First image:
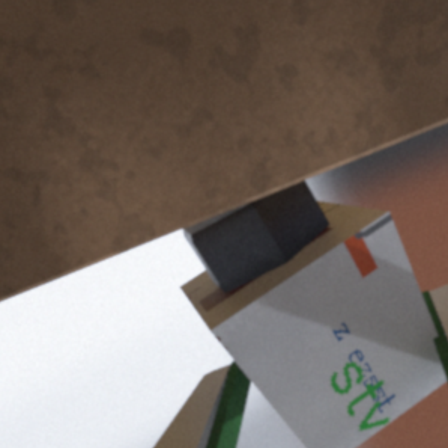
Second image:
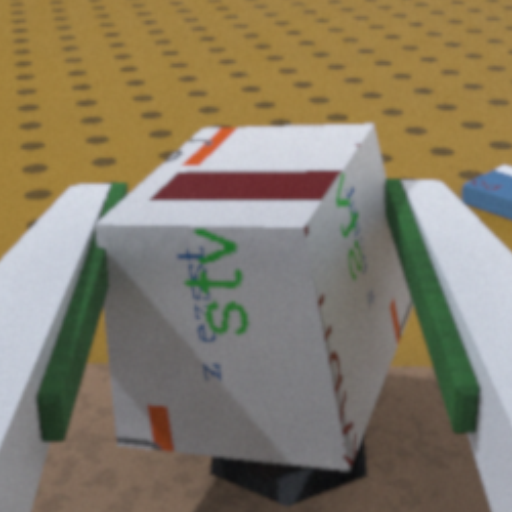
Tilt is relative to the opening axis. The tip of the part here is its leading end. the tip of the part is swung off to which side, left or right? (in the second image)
right

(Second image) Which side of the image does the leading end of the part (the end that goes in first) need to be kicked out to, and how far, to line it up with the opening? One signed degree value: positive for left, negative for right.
8°

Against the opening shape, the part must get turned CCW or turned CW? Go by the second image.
CCW
